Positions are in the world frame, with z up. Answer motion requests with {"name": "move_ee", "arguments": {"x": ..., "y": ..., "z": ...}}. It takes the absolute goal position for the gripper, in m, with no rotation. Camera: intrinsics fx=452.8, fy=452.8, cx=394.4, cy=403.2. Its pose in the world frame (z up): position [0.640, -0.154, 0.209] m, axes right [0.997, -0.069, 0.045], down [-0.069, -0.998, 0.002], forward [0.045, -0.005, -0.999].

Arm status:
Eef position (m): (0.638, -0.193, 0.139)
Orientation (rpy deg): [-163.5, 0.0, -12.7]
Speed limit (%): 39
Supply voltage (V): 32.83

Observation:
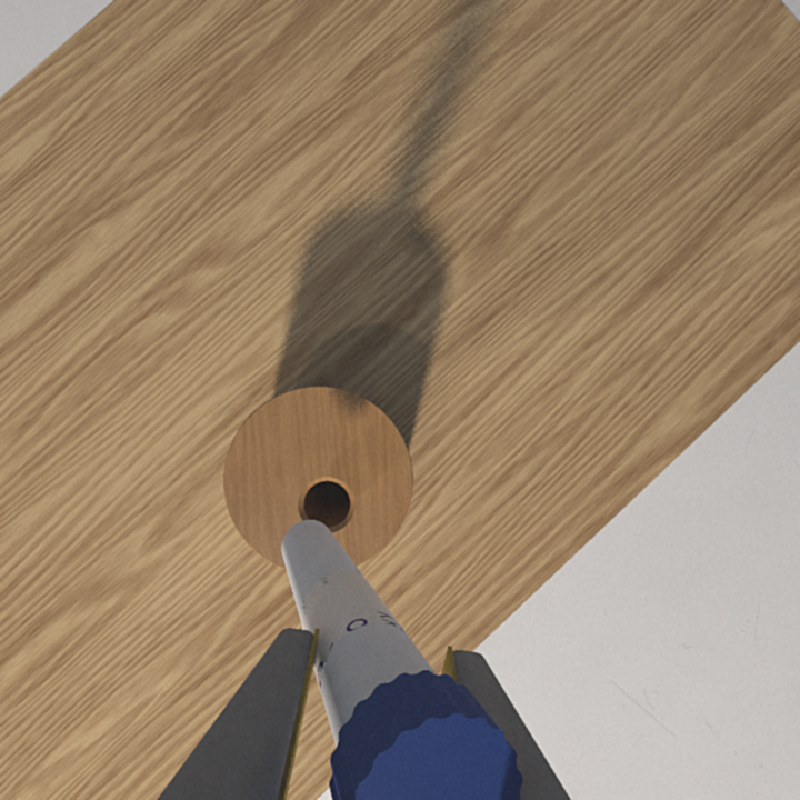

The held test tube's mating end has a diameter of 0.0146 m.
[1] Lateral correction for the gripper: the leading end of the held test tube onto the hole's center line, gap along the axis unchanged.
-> {"name": "move_ee", "arguments": {"x": 0.641, "y": -0.188, "z": 0.139}}
